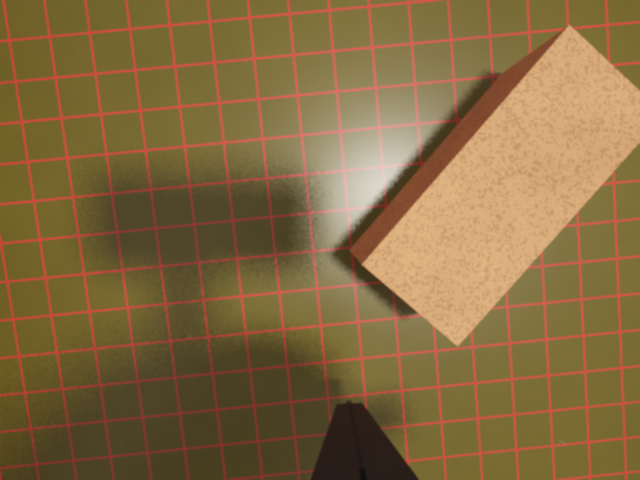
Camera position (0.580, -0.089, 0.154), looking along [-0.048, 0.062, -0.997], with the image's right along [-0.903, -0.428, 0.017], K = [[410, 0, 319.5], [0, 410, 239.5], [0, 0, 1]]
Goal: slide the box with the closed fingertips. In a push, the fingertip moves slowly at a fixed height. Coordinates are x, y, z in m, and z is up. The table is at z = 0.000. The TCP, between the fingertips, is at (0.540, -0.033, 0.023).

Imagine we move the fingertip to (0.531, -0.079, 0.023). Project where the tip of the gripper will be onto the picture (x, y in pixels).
(436, 300)

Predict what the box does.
It slides along with almost no turn.

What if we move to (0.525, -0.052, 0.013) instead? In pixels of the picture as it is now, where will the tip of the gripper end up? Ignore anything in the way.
(408, 369)

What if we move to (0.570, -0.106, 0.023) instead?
(365, 173)

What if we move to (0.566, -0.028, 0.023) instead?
(272, 396)
